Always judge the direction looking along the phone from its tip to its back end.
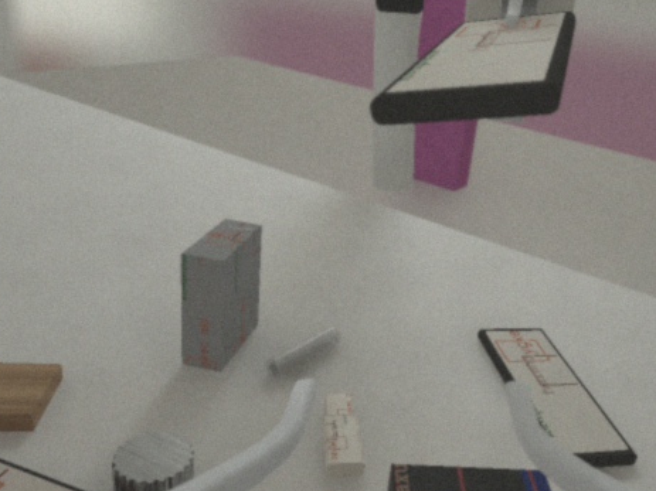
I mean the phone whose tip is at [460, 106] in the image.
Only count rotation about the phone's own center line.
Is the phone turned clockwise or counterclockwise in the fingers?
counterclockwise
